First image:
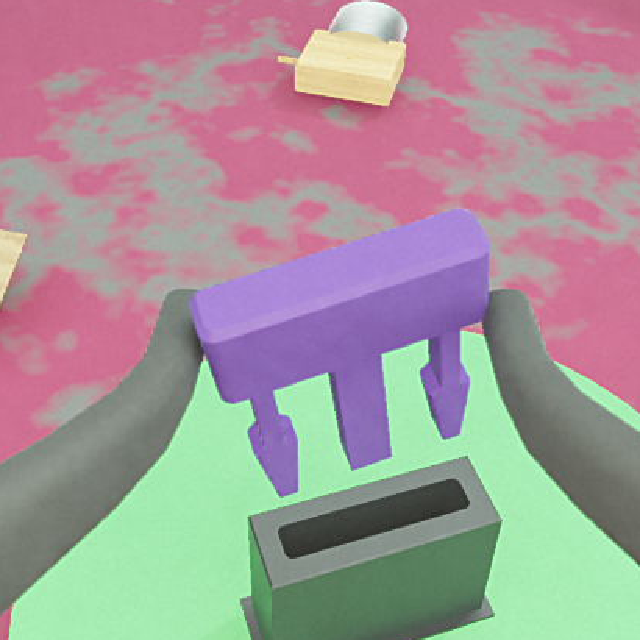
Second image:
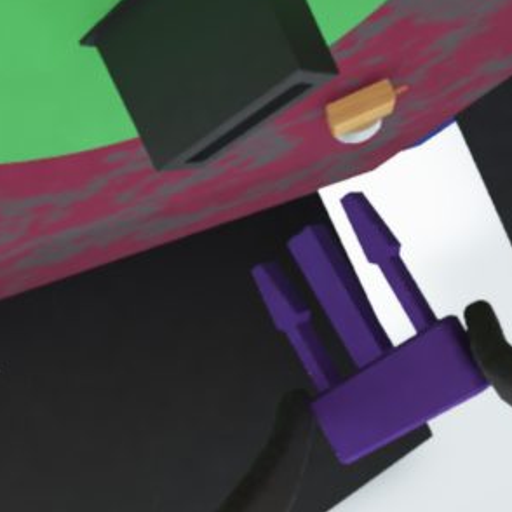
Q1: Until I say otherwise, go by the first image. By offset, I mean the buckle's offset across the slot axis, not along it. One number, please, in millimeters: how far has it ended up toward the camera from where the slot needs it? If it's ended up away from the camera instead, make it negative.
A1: +5.7 mm
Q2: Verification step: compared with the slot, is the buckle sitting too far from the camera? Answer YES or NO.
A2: NO
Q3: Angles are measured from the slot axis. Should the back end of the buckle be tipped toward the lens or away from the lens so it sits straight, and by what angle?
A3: Away from the lens, 9°
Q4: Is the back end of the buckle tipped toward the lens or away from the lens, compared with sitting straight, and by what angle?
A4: Toward the lens, 9°
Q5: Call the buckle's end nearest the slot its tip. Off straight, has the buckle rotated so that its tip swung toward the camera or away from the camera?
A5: Away from the camera
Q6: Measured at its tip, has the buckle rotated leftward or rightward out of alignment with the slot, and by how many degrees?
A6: Rightward, 6°
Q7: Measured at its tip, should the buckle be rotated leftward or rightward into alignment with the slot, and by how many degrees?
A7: Leftward, 6°
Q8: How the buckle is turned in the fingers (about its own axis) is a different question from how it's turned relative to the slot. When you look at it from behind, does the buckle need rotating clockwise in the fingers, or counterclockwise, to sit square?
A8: clockwise
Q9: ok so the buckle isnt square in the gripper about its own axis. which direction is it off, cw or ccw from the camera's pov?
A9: ccw
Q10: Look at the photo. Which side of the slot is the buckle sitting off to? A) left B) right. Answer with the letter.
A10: A
